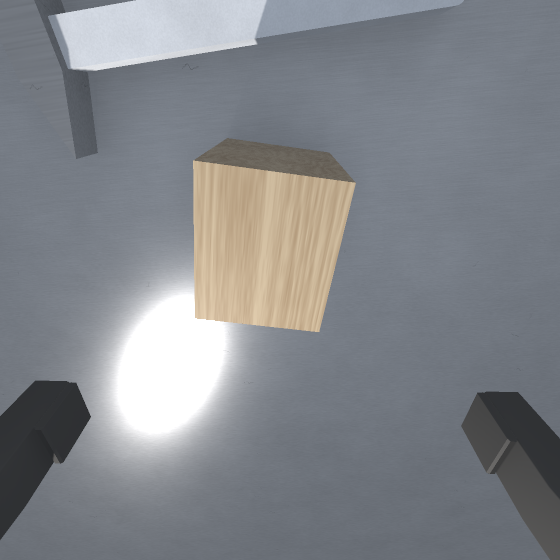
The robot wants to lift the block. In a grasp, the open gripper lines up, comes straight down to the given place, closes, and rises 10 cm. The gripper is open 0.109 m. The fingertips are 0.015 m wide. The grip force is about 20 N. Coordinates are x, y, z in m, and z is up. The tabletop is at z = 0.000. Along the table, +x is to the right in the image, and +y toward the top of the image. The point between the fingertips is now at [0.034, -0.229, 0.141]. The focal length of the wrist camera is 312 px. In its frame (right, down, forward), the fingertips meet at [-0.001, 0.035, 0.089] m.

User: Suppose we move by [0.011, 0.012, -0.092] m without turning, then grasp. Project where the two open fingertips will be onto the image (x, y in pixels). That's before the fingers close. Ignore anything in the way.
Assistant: [196, 237] and [405, 242]

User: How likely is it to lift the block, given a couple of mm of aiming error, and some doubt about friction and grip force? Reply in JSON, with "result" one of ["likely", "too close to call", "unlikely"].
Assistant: {"result": "likely"}

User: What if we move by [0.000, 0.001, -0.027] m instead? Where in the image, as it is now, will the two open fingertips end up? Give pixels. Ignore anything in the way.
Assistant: [126, 335] and [429, 343]

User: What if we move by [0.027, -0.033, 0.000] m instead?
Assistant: [195, 466] and [518, 474]
